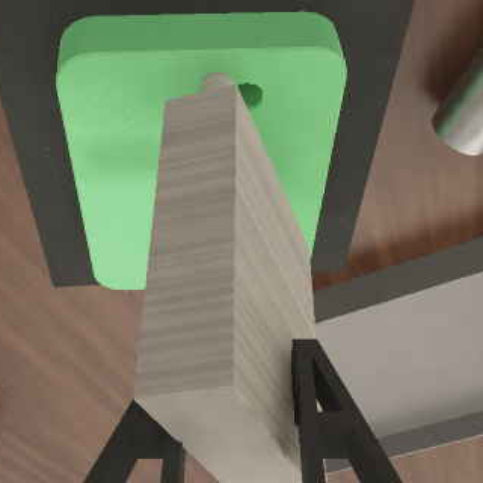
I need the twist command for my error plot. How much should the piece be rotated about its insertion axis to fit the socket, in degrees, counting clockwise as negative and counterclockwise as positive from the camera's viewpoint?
-20°
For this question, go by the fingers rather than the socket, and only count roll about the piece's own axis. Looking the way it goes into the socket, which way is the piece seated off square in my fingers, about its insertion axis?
Counterclockwise
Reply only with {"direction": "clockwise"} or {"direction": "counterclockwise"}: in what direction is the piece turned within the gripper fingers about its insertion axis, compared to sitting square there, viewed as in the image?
{"direction": "counterclockwise"}
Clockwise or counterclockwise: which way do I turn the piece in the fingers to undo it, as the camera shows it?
clockwise
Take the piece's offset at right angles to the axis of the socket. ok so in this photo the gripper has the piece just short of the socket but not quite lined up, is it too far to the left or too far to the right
too far to the right
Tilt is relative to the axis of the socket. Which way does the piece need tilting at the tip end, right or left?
Left
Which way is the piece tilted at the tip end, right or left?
Right
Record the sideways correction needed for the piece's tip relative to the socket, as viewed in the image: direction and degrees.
Left, 5°
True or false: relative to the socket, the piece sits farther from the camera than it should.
False
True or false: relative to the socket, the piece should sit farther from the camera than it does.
True
